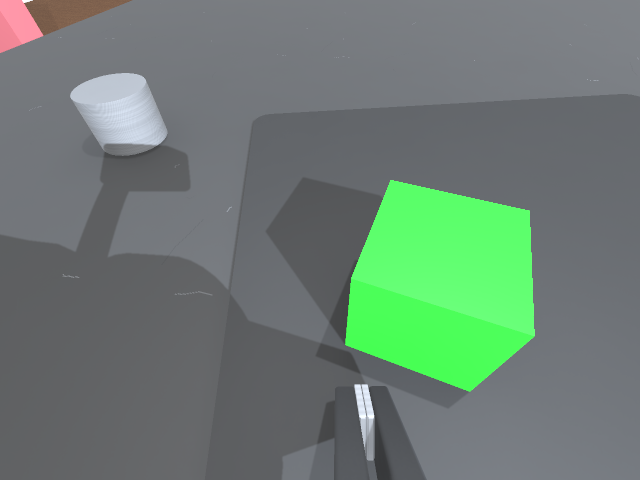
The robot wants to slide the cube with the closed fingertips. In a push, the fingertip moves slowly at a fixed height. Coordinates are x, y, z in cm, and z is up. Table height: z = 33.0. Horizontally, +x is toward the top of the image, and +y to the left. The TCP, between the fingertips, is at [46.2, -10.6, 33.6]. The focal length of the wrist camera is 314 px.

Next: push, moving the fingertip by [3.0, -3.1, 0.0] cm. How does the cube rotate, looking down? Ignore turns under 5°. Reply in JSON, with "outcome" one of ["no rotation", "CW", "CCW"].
{"outcome": "CCW"}

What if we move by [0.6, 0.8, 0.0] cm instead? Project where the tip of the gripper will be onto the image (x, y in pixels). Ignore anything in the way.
[336, 386]

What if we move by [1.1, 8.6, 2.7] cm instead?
[83, 344]

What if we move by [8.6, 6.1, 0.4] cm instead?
[228, 219]
